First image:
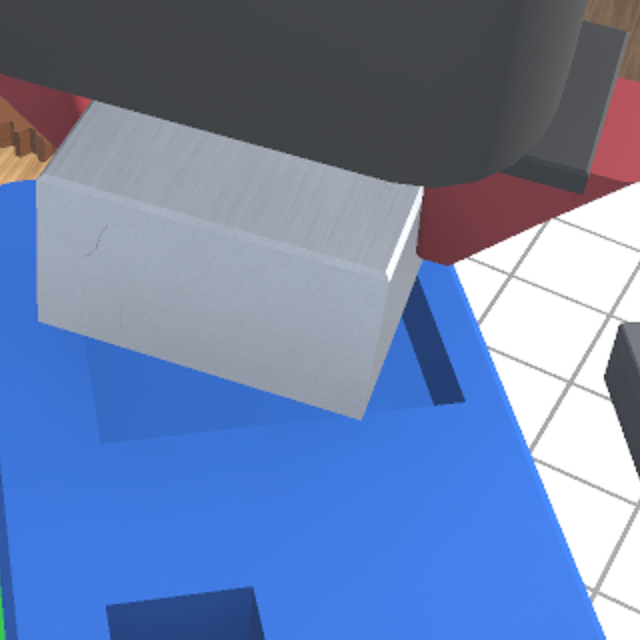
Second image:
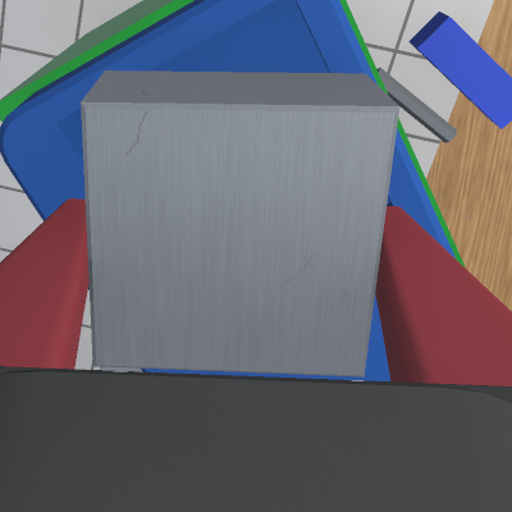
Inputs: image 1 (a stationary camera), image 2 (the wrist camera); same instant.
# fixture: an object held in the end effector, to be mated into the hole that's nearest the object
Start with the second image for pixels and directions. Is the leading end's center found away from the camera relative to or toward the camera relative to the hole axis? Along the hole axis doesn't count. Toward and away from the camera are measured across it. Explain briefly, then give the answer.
The second image: leading end at [228, 192], hole at [229, 173]
The first image: leading end at [250, 265], hole at [251, 292]
Let g be the gap along the axis, d the offset away from the second image's camera, and s the offset to the right in the second image
s ≈ 0.0 mm
In the second image it looks 4.4 mm out along the axis: 0.33 g + 0.94 d = 4.4
In the first image it looks 4.9 mm out along the axis: 0.71 g - 0.67 d - 0.2 s = 4.9
Solving: g = 8.5 mm, d = 1.7 mm
=> Away
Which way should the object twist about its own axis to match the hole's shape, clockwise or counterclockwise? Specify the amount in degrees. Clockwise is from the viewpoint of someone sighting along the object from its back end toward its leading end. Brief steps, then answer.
Across its leading end, its midline runs from [113, 189] to [346, 195]
Matched to the hole, that would run from [129, 241] to [337, 138]
So it's rolled about 29° clockwise
=> Counterclockwise, 29°
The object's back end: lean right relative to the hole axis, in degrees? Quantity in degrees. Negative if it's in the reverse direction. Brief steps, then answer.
Leading end at [228, 192]
30 mm back along its center line: [231, 244]
If it were straight, that would be at [226, 246]
The difference has a component of 5.3 px right
At about 5.09 px/mm, that's 5.3 / 5.09 = 1.0 mm
Its back end leans asin(1.0 / 30) = 2° that way, so its leading end points left
=> +2
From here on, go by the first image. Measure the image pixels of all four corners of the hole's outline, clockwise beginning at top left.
[61, 195], [376, 167], [465, 402], [100, 443]
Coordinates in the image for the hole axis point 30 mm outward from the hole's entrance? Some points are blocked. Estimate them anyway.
[259, 166]
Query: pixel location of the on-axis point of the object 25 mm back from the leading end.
[263, 156]
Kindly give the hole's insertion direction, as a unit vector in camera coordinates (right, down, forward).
[-0.04, 0.72, 0.69]
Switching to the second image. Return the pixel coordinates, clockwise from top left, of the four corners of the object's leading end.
[109, 74], [359, 76], [335, 299], [116, 291]
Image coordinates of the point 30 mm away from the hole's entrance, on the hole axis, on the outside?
[227, 221]
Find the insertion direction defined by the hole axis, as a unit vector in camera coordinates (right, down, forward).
[0.11, -0.40, 0.91]
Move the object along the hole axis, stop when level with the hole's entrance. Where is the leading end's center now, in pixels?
[229, 180]
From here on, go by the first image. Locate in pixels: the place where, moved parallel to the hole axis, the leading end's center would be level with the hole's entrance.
[248, 299]
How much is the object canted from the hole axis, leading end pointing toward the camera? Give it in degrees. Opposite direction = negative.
0
